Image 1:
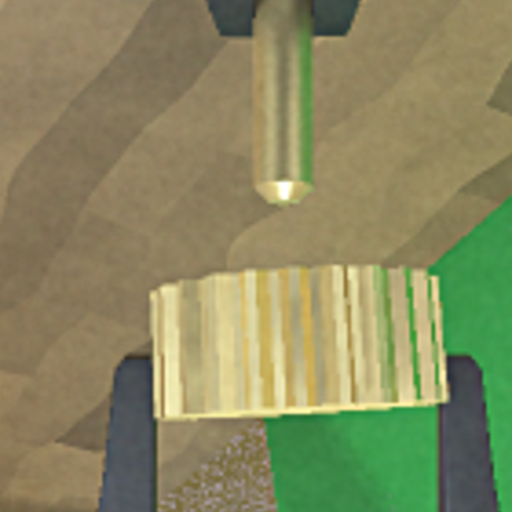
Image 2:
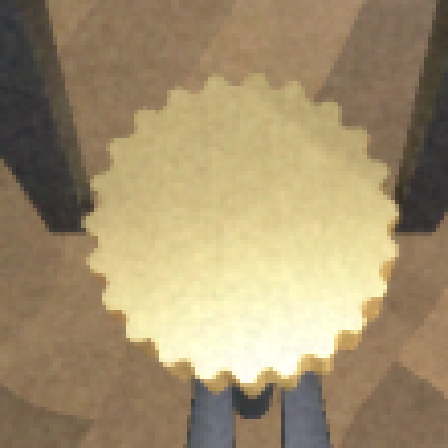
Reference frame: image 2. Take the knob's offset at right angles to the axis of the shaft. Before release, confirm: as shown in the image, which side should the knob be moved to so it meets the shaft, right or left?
Right
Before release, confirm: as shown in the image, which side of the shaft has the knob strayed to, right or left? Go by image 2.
Left
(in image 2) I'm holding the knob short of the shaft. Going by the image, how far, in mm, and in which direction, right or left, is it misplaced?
1 mm, left
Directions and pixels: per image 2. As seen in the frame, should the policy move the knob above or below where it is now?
Below
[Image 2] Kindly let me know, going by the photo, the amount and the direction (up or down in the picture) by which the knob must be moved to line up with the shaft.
Down, 6 mm
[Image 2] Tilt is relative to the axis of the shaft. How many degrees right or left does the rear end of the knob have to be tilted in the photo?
3° right.
